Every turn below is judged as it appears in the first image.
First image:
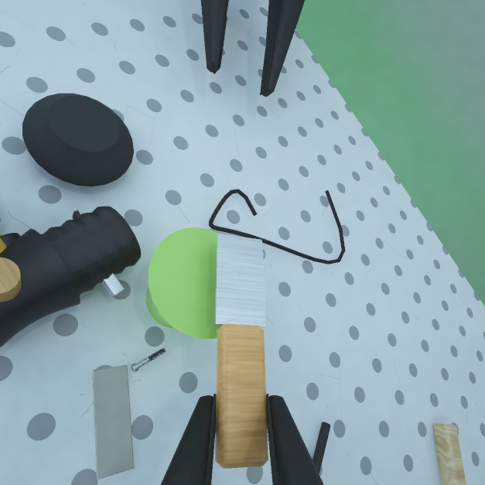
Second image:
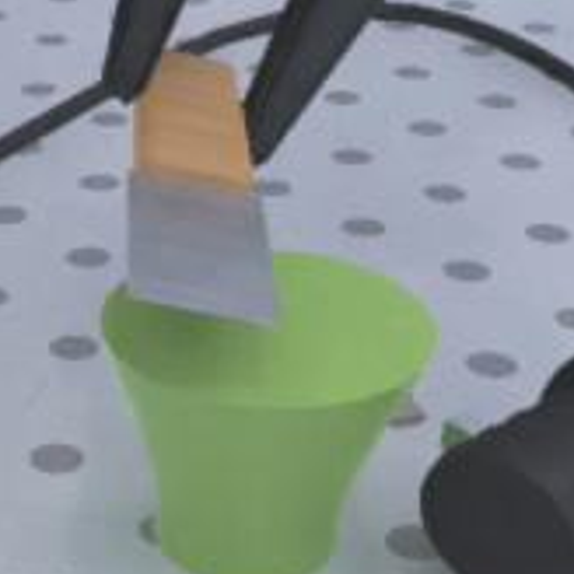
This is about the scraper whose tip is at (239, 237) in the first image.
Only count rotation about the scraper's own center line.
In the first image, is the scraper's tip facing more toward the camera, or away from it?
away
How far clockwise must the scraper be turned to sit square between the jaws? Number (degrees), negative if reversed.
-19
